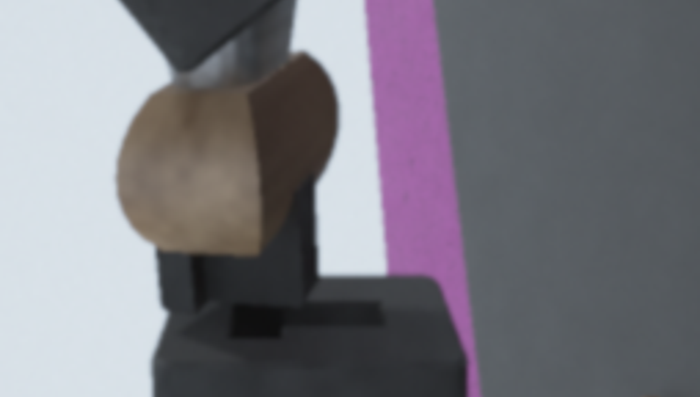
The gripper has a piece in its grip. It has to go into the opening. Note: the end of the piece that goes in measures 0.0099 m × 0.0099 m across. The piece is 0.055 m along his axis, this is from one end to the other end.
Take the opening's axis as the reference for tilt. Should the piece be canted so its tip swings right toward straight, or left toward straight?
Left
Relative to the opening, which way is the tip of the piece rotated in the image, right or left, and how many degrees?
Right, 2 degrees
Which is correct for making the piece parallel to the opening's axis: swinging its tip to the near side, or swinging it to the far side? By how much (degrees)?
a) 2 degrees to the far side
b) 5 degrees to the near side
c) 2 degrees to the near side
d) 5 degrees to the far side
b
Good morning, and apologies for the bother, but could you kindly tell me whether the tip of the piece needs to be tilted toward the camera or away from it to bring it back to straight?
Toward
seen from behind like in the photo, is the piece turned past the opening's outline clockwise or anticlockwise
clockwise
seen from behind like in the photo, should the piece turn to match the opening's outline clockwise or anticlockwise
anticlockwise
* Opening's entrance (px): (307, 313)
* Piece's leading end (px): (247, 291)
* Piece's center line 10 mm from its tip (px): (238, 160)
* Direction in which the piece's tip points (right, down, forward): [0.08, 0.93, 0.35]
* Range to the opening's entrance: 8.9 cm
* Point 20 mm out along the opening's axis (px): (305, 38)
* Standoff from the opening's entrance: 2 mm
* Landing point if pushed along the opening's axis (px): (247, 314)
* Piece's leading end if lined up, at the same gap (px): (307, 290)
